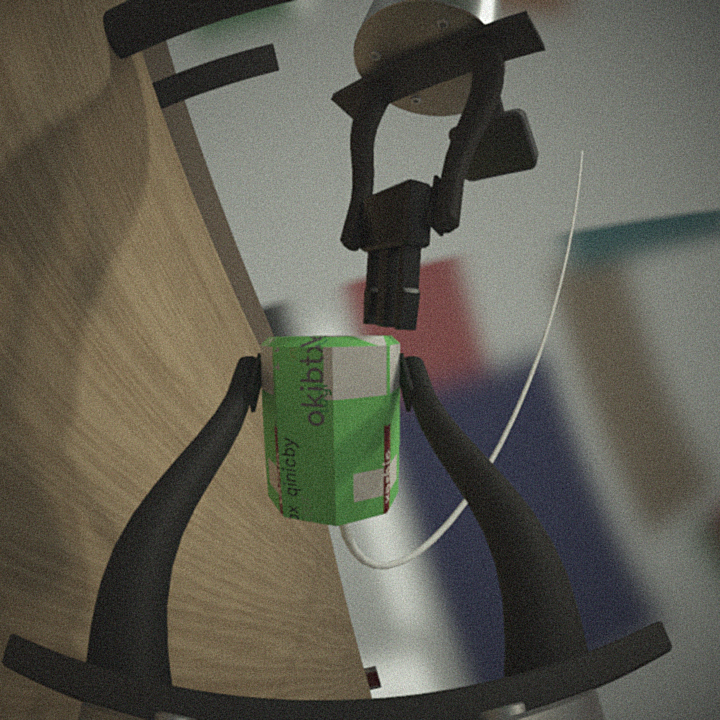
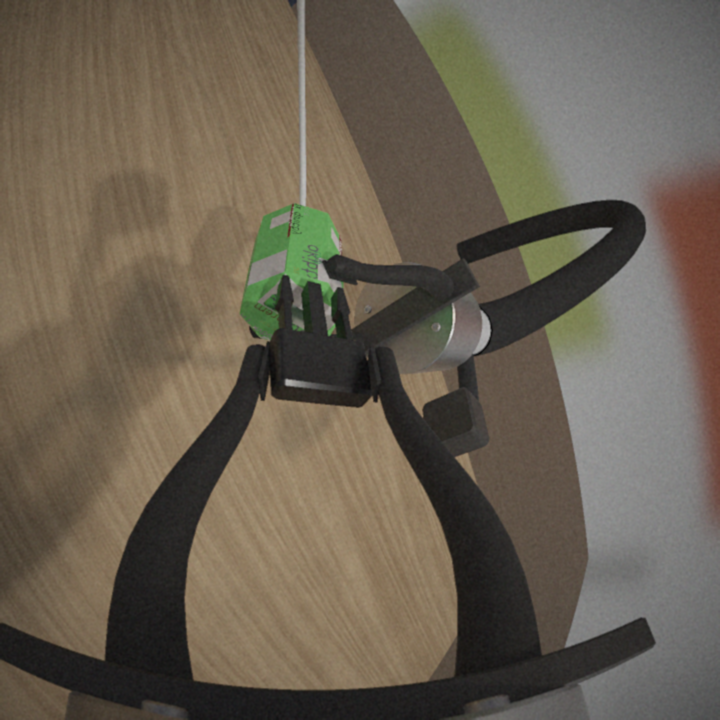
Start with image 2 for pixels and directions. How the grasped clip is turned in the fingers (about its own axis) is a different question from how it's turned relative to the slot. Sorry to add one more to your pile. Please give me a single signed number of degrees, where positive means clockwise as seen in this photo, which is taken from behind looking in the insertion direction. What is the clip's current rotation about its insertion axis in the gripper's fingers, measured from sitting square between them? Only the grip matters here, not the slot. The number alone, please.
21

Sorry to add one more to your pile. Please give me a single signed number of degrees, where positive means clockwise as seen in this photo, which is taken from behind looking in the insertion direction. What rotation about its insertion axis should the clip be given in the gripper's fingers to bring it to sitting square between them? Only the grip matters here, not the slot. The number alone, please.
-21

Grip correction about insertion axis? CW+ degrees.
-21°

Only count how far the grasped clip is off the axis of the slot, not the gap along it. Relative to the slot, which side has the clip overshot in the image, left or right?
Right

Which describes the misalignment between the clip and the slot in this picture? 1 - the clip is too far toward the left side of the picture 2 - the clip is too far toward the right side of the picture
2

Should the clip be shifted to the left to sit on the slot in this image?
Yes

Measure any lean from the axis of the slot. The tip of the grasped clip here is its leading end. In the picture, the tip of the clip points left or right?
left

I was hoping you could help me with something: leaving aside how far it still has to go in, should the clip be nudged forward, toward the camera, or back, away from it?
back

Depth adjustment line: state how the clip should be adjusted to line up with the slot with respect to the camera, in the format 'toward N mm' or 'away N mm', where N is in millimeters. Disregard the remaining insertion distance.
away 16.0 mm

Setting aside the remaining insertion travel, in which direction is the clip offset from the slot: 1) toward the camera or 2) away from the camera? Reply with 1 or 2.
1

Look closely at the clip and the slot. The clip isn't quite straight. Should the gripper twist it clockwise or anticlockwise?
clockwise
